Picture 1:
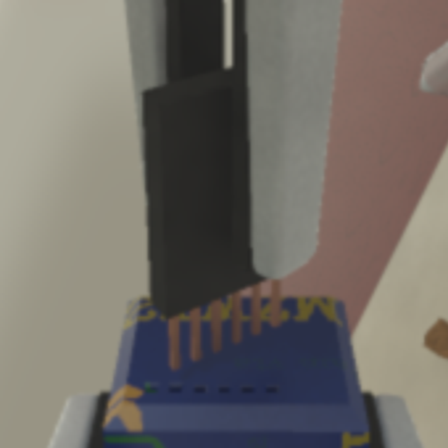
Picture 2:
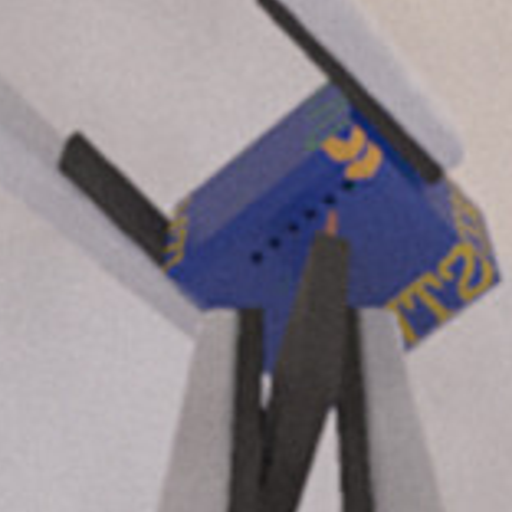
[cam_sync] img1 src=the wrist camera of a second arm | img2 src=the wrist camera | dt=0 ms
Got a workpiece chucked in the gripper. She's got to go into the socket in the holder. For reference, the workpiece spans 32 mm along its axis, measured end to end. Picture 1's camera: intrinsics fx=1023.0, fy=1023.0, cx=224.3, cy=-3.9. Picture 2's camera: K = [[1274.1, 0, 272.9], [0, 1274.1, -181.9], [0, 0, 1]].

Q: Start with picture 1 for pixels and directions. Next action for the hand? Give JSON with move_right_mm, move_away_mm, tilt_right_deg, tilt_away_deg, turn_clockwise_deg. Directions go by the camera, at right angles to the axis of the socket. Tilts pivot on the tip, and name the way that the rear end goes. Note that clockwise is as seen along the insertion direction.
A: {"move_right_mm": -1.6, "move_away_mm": -3.8, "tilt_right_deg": 0, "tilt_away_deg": 7, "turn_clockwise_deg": 32}

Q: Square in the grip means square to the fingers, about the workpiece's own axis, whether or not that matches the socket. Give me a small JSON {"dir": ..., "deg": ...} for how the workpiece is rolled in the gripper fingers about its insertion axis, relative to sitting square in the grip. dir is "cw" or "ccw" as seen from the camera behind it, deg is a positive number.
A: {"dir": "cw", "deg": 17}

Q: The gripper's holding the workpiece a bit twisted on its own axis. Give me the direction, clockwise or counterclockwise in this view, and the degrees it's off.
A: Clockwise, 17°
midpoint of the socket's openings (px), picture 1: (211, 388)
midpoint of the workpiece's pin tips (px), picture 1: (226, 345)
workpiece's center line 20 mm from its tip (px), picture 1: (225, 184)
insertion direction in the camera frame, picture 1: [0.00, 0.97, 0.23]
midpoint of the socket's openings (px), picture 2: (301, 222)
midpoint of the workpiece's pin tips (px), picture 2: (315, 270)
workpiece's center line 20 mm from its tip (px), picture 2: (301, 379)
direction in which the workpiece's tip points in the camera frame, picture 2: [0.09, -0.13, 0.99]
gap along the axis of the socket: 3 mm
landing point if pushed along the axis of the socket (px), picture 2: (314, 255)
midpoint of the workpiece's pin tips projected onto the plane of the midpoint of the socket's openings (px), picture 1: (226, 367)
